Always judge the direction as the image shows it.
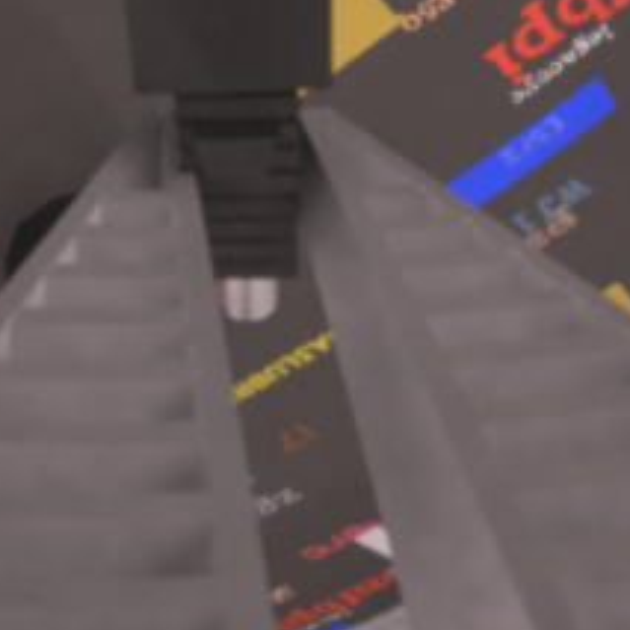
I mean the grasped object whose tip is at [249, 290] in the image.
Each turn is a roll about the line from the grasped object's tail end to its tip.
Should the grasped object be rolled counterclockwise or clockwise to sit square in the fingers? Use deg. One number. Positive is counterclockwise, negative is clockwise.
7.0
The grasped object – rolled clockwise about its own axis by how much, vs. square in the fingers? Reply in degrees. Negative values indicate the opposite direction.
7.0
